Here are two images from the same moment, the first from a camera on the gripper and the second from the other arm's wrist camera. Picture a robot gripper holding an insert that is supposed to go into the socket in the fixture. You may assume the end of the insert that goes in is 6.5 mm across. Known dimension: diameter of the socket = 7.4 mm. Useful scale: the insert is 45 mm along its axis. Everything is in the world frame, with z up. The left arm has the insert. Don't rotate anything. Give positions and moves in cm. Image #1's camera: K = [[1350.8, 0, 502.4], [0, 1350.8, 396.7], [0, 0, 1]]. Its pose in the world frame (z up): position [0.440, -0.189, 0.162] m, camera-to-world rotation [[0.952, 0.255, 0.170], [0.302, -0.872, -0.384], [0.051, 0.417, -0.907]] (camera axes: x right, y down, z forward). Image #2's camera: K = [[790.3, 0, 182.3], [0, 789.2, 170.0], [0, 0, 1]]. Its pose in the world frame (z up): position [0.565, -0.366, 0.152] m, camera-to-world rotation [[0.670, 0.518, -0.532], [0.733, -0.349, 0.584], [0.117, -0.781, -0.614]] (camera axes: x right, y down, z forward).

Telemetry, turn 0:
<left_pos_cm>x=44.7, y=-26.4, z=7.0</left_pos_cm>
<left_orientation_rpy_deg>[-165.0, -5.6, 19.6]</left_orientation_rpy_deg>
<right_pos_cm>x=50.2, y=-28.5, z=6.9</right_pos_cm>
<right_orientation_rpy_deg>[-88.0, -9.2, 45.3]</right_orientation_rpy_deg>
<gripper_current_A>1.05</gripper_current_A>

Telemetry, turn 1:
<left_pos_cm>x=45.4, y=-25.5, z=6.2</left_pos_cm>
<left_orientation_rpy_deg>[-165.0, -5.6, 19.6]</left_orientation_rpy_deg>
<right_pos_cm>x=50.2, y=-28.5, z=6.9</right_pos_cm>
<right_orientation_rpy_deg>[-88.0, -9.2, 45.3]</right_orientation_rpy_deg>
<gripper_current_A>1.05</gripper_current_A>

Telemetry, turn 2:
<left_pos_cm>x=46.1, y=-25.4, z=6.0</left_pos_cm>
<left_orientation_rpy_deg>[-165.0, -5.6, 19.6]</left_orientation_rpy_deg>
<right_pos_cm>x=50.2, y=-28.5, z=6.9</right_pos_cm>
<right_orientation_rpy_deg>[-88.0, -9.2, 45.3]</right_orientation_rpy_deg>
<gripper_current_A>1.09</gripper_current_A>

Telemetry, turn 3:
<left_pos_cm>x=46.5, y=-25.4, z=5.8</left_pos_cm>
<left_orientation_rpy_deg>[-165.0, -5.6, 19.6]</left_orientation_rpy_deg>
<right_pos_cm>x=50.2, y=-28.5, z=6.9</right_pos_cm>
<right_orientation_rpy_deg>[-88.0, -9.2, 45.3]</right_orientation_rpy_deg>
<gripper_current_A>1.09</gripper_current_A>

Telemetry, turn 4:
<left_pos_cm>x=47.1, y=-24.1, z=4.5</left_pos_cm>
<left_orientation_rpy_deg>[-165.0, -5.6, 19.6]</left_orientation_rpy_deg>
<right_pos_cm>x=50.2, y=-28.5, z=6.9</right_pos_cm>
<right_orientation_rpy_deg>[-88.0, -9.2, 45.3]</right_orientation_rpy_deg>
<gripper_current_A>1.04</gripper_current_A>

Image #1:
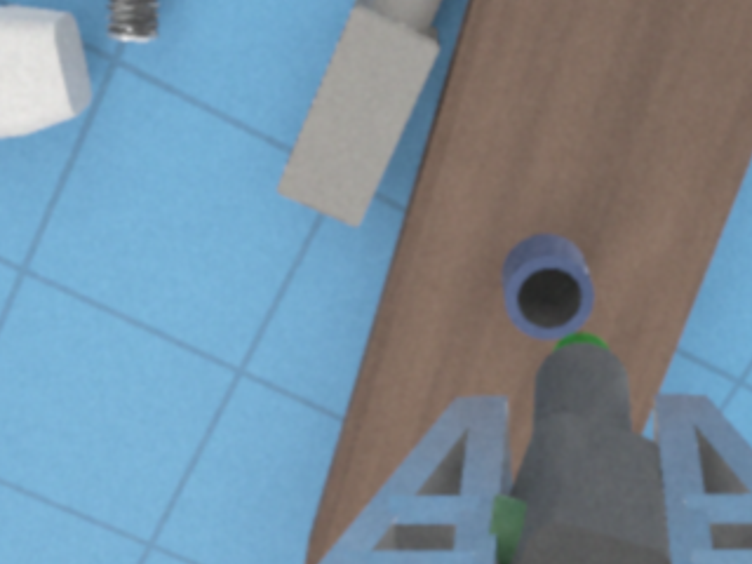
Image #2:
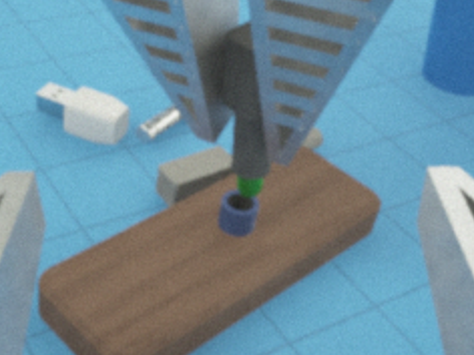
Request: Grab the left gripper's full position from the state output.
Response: x=47.1, y=-24.1, z=4.5

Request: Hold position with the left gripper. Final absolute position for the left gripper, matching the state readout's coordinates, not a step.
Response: x=47.1, y=-24.1, z=4.5

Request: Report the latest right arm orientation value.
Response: [-88.0, -9.2, 45.3]

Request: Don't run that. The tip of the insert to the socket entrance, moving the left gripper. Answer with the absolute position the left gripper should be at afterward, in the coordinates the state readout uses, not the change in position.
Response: x=46.7, y=-23.9, z=3.7
